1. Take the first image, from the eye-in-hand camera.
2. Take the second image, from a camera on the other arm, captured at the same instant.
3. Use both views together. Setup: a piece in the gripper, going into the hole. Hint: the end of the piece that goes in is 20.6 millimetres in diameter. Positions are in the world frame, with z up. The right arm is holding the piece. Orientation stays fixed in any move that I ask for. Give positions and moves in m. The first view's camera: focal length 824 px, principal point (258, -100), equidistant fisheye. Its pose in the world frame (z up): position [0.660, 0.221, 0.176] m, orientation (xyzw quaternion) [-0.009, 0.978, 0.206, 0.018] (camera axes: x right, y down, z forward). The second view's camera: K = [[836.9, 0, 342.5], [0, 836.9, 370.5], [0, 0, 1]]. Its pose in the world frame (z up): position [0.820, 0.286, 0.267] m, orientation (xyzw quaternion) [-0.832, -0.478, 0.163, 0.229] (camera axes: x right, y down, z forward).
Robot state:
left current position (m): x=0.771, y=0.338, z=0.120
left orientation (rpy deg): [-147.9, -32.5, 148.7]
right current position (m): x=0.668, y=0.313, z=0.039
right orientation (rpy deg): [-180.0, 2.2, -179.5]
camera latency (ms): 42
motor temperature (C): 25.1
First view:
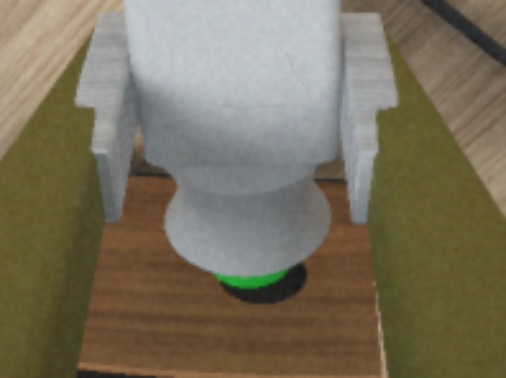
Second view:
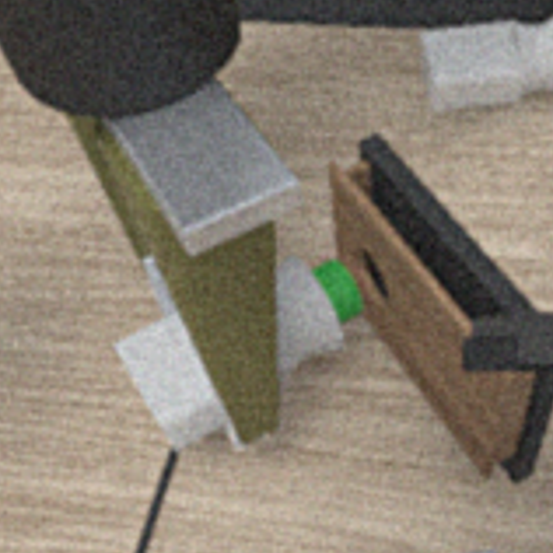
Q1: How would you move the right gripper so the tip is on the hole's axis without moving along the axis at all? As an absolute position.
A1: x=0.665, y=0.313, z=0.033
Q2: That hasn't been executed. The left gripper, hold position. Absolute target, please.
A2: x=0.771, y=0.338, z=0.120
